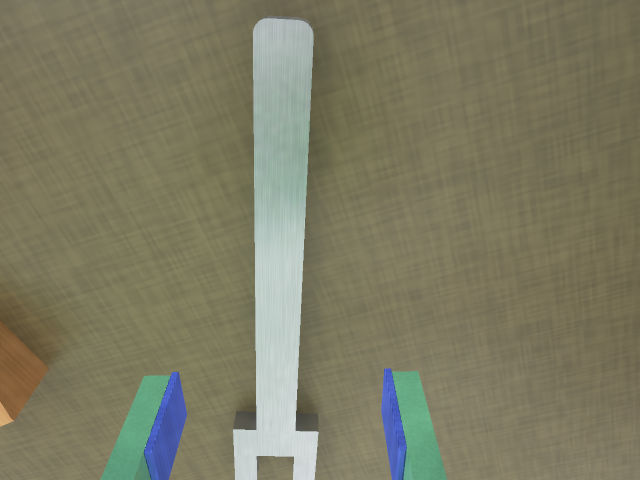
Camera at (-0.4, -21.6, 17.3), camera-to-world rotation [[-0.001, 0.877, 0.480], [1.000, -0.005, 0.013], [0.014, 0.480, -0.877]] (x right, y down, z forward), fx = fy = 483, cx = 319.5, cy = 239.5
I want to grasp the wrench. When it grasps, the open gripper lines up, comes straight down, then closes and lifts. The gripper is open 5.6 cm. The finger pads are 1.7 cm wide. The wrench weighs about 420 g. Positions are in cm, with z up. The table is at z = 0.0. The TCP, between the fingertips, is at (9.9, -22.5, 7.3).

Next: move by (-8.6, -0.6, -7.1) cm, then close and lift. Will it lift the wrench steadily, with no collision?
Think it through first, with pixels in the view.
Open fingertips: (180, 34) and (353, 32)
Their height above the table: 0.3 cm
Way in: clear.
The fingers overlap it by 0.8 cm from their tips.
Width at the pads: 1.8 cm
Once gripped, the pads press on it head-on.
Weight: about 420 g
Center of mass: (278, 327), 11.8 cm horizontally from the middle of where it's gripped
That's more twist than the pads can resist.
Answer: No.

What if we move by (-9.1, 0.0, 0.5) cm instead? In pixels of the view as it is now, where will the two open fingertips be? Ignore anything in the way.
(109, 48) and (417, 44)
